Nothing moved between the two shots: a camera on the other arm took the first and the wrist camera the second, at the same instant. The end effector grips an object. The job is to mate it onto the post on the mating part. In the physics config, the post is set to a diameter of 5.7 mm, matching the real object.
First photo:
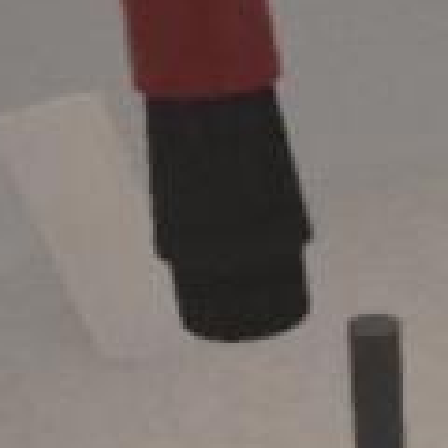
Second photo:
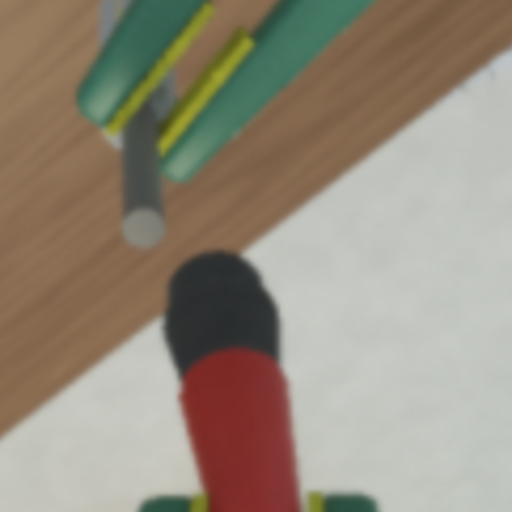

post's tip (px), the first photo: (374, 324)
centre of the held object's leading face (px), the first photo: (246, 315)
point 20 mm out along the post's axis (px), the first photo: (365, 126)
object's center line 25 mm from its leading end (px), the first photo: (204, 60)
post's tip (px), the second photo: (143, 228)
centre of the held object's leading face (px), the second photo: (215, 292)
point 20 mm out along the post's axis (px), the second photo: (147, 309)
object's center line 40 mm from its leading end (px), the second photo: (250, 483)
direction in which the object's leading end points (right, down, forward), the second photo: [-0.16, -0.64, 0.75]
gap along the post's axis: 0 mm
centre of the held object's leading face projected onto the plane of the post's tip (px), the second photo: (215, 290)
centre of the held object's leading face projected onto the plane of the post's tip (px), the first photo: (246, 318)

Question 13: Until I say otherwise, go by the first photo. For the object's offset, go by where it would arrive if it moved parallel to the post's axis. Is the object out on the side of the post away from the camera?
Yes

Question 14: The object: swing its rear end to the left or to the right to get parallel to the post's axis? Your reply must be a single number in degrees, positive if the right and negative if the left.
+2.2

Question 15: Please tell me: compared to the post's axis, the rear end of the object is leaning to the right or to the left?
left
